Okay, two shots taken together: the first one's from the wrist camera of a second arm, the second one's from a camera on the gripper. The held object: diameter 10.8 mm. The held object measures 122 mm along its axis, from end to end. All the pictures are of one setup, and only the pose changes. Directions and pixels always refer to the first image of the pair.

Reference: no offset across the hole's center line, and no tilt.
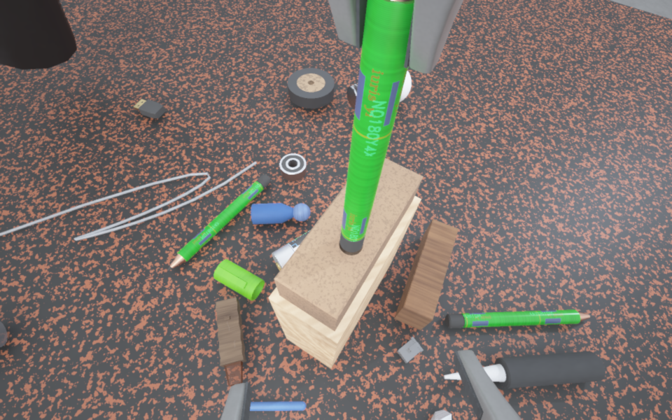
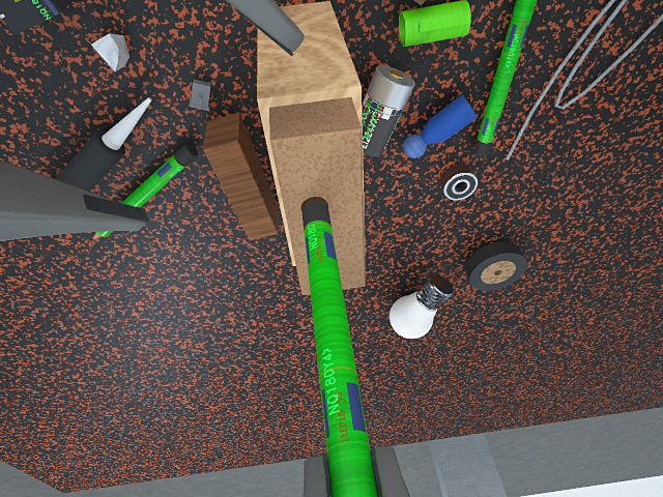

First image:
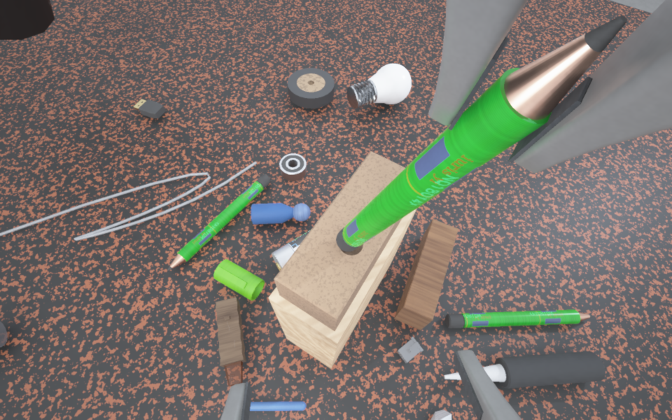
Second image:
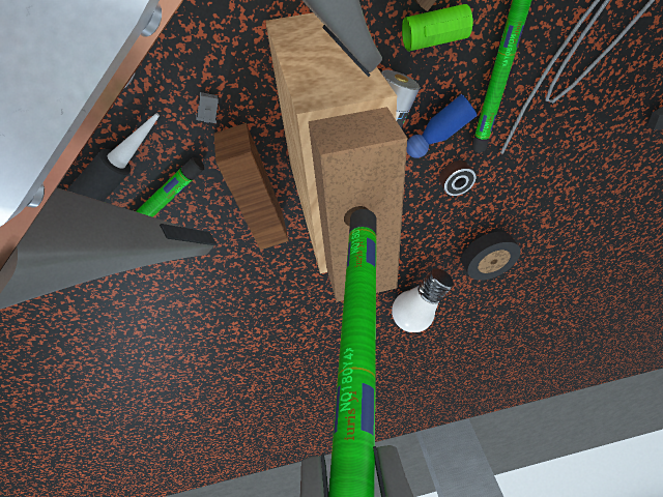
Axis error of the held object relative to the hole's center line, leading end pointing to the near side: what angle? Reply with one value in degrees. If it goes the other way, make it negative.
-11

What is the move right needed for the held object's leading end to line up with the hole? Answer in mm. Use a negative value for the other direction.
2.2

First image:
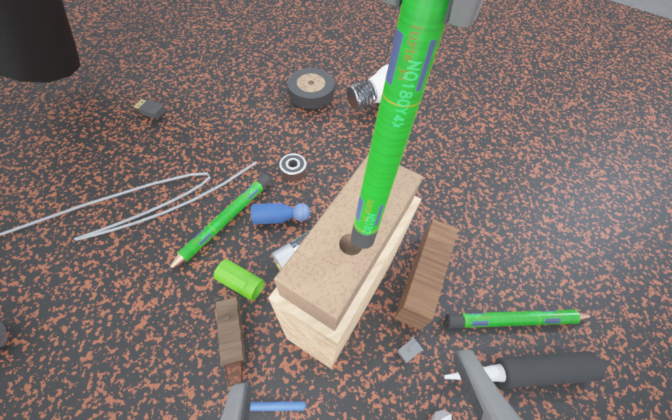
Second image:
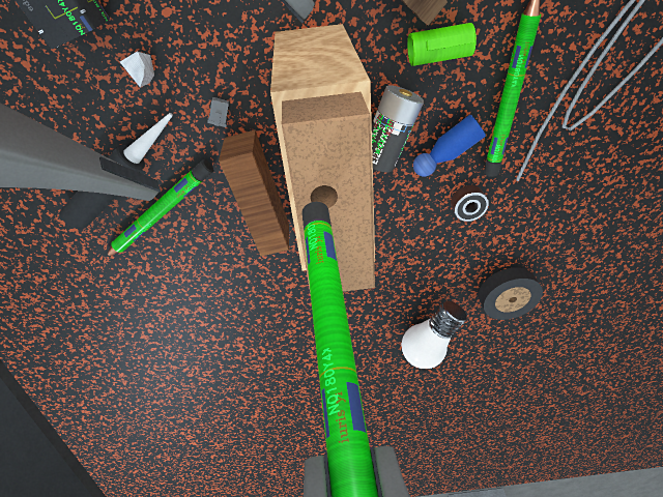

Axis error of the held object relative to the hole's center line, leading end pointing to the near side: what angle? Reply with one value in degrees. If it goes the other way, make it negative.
7

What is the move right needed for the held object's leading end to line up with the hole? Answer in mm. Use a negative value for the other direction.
-4.6
